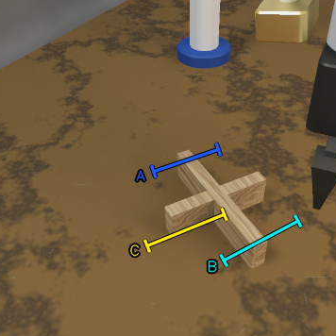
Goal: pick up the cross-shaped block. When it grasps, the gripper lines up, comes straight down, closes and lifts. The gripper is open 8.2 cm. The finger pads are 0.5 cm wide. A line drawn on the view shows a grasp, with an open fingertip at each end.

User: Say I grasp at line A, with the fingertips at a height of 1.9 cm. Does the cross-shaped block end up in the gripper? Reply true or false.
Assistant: true
